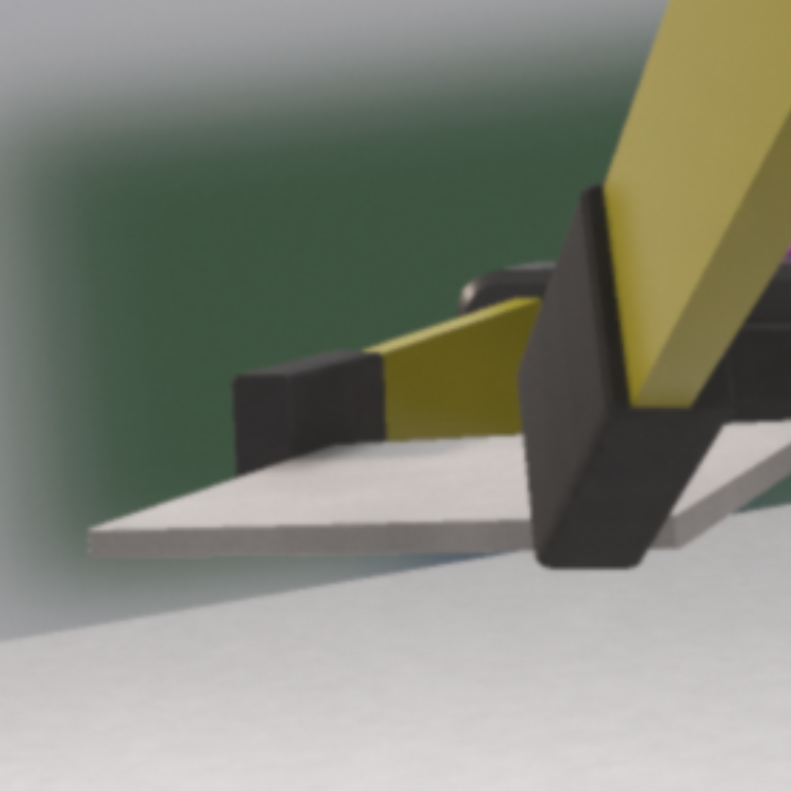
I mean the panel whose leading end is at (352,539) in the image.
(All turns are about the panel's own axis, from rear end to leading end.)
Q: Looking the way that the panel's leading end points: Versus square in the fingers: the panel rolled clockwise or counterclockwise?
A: Clockwise
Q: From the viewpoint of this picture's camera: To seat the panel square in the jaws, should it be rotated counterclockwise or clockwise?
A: Clockwise
